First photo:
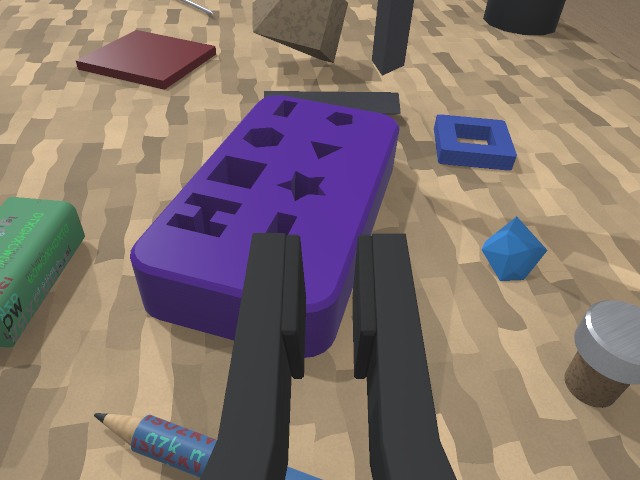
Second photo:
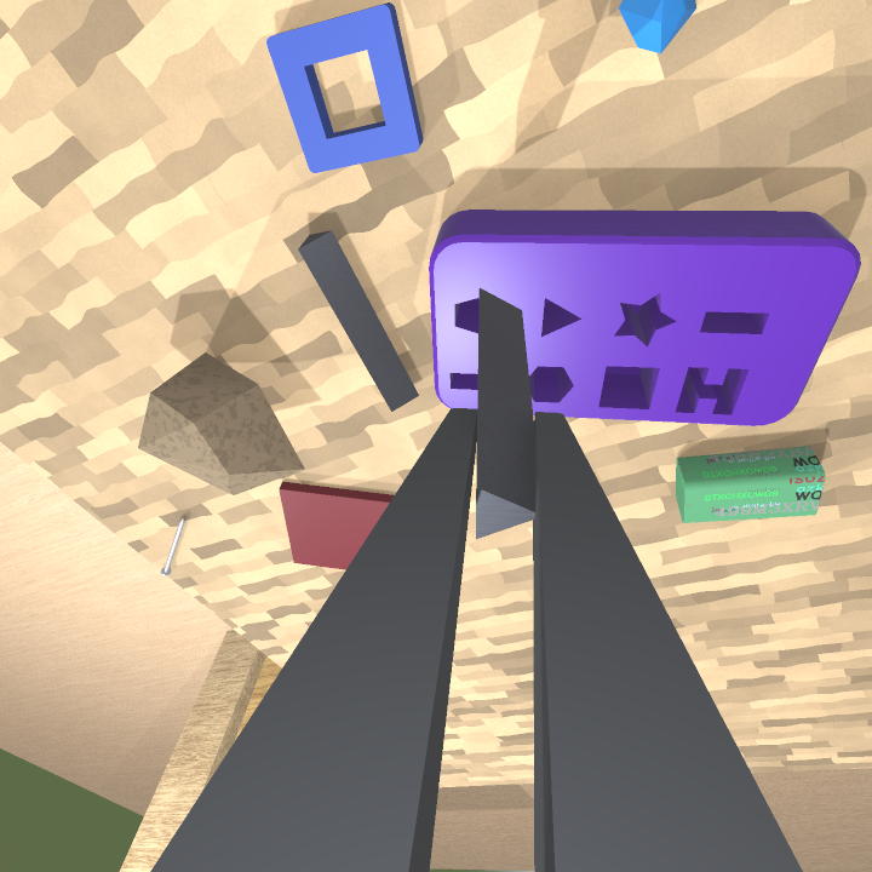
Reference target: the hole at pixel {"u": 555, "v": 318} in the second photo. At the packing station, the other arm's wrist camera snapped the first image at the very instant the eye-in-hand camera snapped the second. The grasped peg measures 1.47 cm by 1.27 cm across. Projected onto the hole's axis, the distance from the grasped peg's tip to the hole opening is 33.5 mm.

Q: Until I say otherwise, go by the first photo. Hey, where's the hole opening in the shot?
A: (324, 149)

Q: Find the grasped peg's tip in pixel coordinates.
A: (385, 67)

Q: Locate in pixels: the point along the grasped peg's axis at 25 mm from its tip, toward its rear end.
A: (393, 8)

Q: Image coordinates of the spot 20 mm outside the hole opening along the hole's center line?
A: (326, 108)

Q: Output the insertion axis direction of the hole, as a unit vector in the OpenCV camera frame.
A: [-0.05, 0.74, 0.67]

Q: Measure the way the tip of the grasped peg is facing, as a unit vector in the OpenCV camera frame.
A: [-0.03, 0.70, 0.71]

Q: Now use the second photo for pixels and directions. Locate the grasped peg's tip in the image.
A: (493, 310)

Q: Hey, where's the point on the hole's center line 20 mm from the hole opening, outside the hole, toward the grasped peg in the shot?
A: (557, 347)

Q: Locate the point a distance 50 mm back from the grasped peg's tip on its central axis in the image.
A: (495, 414)

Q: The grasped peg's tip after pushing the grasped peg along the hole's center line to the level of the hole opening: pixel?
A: (498, 263)

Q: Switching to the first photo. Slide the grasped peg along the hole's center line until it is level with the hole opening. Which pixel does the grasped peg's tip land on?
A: (376, 134)

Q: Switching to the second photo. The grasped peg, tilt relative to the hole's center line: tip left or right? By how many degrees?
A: Left, 4 degrees

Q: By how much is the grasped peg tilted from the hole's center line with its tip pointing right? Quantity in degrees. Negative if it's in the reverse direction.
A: -4

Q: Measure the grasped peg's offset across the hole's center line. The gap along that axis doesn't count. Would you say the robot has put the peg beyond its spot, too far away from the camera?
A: No

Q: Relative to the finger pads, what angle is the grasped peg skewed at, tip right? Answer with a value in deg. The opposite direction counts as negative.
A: -4

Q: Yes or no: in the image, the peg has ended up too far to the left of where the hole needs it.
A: Yes

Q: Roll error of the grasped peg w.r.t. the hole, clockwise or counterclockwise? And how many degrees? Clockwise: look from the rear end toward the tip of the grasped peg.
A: 0 degrees

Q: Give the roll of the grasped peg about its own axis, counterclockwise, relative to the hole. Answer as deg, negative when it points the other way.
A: 0
